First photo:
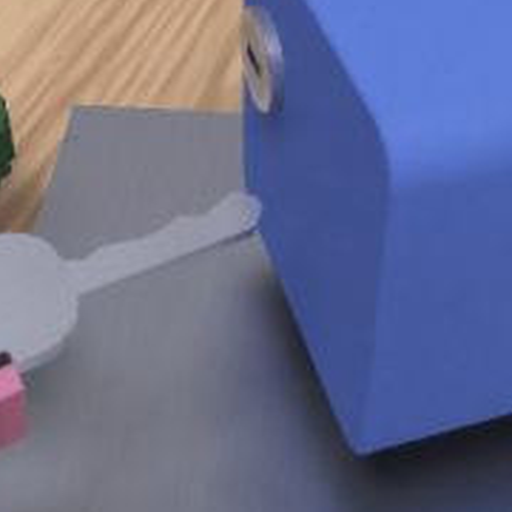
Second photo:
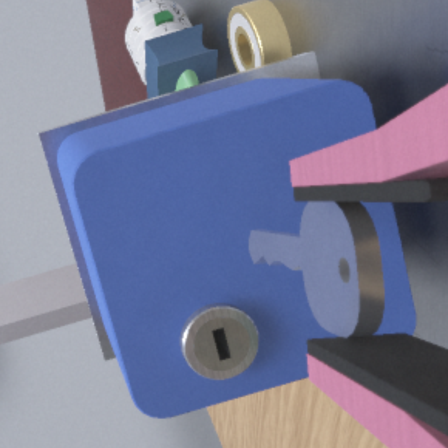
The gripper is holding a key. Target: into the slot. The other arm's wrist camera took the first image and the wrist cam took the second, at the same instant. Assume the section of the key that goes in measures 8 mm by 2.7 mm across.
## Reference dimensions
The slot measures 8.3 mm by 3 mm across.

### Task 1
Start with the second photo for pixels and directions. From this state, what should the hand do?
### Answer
Tilt the key's tail end 4° right and 11° toward the bottom of the picture, pivoting on its leading end. Turn it 12° counterclockwise, as seen from its tail end. Move the key 5 mm left and 26 mm toward the bottom of the picture. Then slide it straight in.
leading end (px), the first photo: x=258, y=206
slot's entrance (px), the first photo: x=253, y=60
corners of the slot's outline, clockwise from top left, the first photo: x=247, y=40, x=260, y=67, x=260, y=81, x=247, y=53
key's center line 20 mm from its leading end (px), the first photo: x=149, y=247
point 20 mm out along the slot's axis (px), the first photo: x=143, y=80
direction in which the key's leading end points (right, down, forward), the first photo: [0.87, -0.29, 0.40]
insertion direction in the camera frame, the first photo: [0.95, -0.18, 0.25]
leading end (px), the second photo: x=254, y=246
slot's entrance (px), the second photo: x=221, y=344
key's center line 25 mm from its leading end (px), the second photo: x=294, y=255
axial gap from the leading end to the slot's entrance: 6 mm
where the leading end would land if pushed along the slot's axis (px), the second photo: x=245, y=239
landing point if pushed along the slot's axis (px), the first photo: x=294, y=199
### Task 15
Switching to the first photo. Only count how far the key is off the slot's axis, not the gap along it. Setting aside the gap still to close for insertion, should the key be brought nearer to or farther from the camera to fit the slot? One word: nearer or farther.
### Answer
farther
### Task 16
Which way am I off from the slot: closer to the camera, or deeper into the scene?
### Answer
Closer to the camera.
